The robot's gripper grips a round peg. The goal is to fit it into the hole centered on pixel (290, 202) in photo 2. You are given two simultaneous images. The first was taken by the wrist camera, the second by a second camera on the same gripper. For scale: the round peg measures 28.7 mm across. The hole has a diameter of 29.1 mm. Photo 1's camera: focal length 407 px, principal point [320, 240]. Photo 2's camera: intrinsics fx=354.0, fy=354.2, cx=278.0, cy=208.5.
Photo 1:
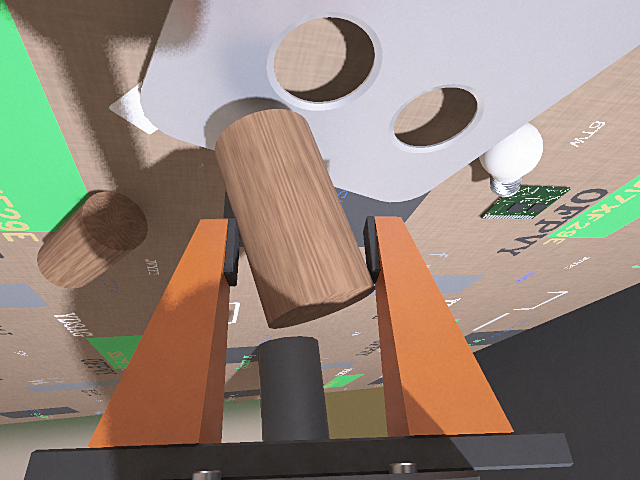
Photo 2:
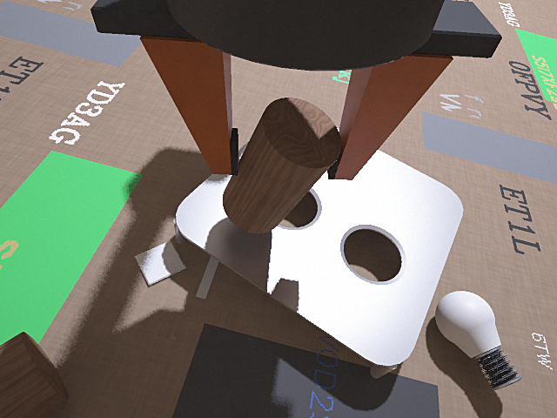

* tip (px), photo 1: [263, 142]
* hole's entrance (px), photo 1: [324, 67]
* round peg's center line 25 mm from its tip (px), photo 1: [289, 216]
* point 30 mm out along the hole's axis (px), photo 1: [339, 149]
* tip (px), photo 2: [253, 204]
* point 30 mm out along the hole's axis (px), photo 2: [302, 162]
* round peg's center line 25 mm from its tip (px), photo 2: [274, 174]
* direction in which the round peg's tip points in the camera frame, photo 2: [-0.37, 0.45, 0.81]
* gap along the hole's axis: 14 mm
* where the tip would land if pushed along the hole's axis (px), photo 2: [250, 221]
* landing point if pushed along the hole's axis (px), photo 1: [260, 107]
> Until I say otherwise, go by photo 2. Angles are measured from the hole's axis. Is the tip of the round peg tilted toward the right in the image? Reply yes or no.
no
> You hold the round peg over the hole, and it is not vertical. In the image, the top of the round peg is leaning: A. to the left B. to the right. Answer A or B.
B
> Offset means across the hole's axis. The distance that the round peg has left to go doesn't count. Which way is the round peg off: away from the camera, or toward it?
toward
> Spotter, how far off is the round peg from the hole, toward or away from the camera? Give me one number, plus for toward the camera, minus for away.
+17 mm
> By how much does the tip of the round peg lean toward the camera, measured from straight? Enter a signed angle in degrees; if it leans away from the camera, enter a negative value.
-5°
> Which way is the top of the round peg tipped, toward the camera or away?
toward
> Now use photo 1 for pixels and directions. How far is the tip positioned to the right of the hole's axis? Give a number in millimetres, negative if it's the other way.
-20
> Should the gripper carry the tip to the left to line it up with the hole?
no
